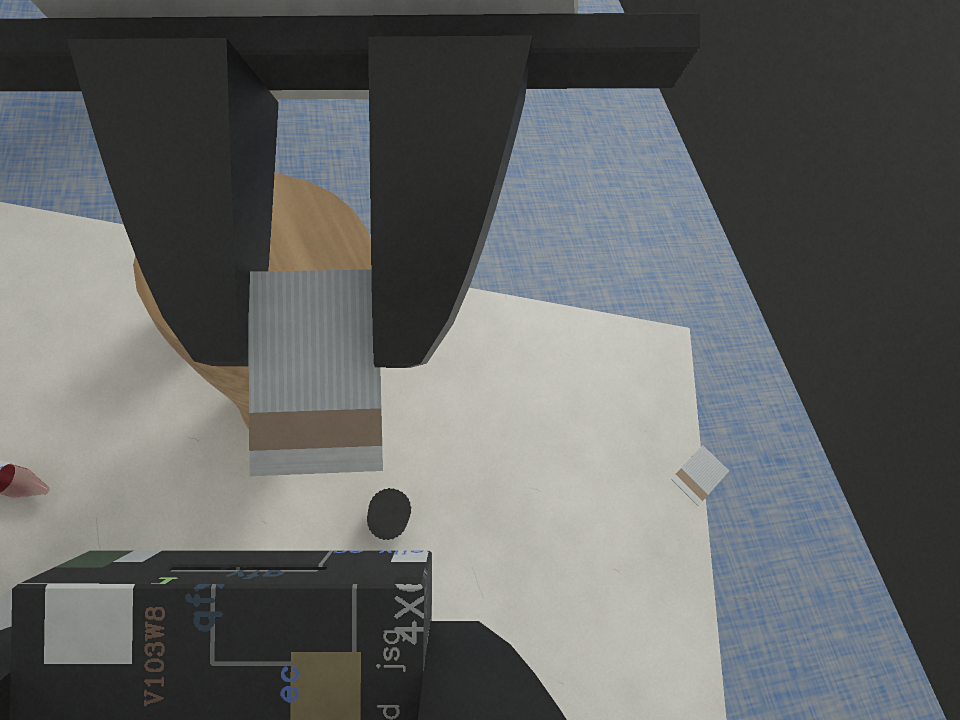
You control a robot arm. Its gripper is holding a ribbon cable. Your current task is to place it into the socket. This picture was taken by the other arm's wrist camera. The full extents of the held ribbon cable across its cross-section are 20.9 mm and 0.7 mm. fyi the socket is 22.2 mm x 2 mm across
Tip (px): [316, 473]
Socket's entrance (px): [247, 566]
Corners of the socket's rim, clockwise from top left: [166, 569], [173, 564], [327, 564], [324, 569]
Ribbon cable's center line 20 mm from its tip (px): [314, 348]
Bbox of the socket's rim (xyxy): [166, 564, 327, 569]
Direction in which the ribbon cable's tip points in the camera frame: [0.03, 1.00, -0.07]
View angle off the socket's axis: 74°
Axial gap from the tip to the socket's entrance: 11.6 mm
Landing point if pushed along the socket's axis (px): [316, 546]
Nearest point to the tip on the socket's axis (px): [248, 485]

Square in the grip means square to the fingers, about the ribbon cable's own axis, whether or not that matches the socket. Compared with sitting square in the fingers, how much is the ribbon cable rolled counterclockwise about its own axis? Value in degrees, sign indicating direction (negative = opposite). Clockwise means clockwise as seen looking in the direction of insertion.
6

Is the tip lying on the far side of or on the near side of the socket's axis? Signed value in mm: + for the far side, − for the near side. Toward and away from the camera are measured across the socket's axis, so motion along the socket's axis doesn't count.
8.3

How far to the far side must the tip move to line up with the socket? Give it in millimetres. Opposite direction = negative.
-8.3

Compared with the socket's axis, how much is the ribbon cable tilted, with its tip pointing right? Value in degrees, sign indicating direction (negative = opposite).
1

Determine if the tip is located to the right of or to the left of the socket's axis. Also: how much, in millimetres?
Right, 9.9 mm

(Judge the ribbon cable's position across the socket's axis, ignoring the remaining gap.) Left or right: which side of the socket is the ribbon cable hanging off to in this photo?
right

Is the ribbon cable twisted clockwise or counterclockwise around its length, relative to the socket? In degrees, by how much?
Counterclockwise, 4°

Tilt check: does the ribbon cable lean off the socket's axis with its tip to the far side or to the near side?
Near side

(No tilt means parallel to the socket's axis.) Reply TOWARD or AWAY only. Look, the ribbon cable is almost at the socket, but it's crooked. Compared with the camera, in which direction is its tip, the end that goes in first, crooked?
TOWARD
